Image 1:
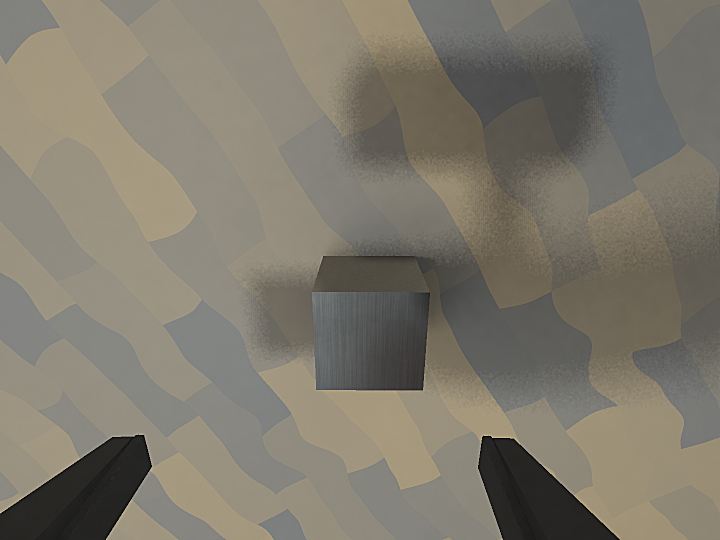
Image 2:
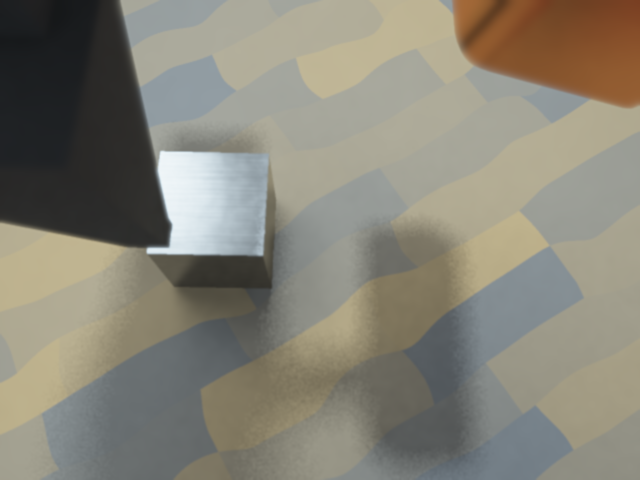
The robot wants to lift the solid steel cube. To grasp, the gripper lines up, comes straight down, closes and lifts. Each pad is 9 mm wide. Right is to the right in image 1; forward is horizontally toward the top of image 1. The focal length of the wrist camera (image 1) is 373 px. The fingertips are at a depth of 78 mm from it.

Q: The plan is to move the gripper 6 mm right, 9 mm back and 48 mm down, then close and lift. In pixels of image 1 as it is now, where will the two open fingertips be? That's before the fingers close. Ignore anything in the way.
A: [247, 359] and [452, 359]

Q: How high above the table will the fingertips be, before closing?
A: 20 mm

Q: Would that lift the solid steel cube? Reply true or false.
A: true

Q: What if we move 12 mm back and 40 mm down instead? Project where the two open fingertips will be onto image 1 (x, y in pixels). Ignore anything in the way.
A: [223, 380] and [438, 380]

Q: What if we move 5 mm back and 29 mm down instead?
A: [206, 384] and [447, 385]

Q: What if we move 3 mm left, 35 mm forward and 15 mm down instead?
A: [144, 269] and [463, 269]

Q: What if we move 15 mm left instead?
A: [79, 449] and [408, 450]
